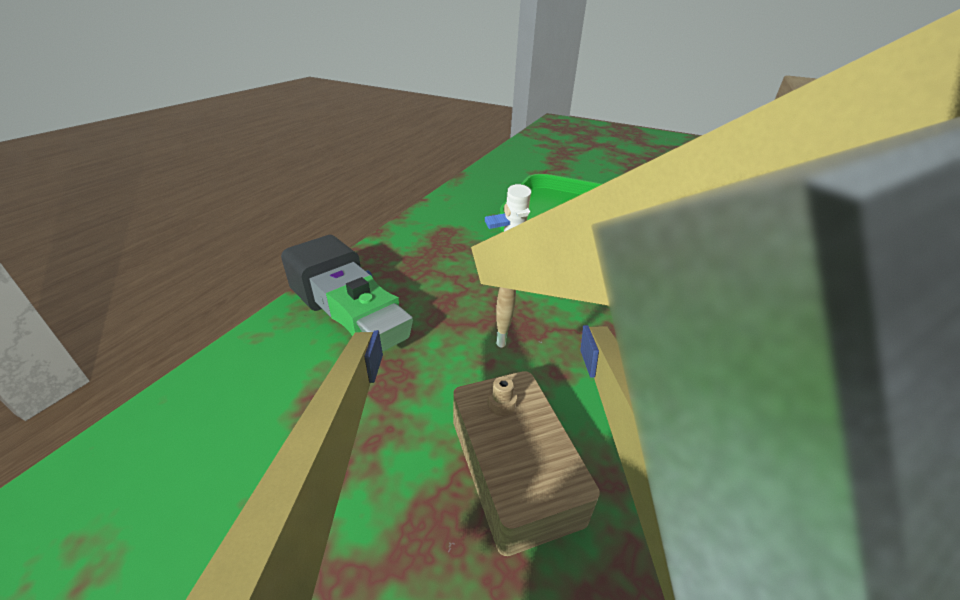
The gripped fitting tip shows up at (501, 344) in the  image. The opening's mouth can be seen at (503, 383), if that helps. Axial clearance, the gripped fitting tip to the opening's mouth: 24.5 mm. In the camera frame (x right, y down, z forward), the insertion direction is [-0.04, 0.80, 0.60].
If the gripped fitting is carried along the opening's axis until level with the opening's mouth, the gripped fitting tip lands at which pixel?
(497, 385)
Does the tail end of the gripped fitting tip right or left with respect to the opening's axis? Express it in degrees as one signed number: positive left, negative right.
-1
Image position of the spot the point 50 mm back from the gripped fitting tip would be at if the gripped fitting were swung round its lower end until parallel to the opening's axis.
(510, 234)
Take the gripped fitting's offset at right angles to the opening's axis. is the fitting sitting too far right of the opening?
no
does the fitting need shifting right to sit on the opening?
yes
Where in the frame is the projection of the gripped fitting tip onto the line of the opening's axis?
(507, 342)
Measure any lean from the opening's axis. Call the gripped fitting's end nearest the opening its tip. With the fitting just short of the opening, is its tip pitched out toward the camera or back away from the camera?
Back away from the camera
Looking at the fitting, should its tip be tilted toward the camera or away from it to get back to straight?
toward
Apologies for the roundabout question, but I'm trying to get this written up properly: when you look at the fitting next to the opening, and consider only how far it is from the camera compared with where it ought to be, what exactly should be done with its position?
Move it farther from the camera
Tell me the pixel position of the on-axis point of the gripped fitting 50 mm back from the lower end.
(512, 249)
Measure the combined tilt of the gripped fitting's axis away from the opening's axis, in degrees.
10 deg
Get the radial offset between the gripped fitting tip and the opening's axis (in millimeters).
3.0 mm
